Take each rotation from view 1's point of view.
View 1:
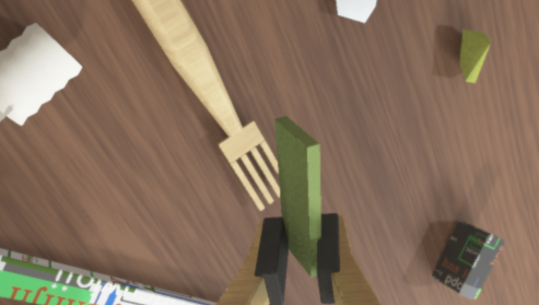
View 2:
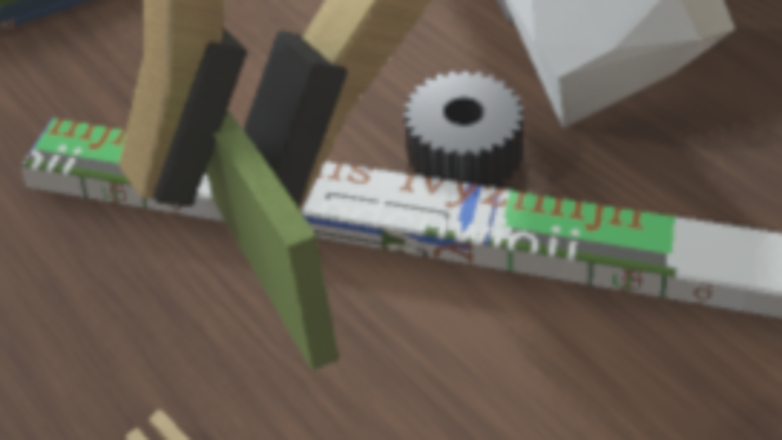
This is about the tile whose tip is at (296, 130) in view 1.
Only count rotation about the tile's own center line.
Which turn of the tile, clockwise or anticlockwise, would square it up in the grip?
Clockwise
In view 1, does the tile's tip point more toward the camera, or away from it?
Toward
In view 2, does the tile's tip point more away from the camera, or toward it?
Toward
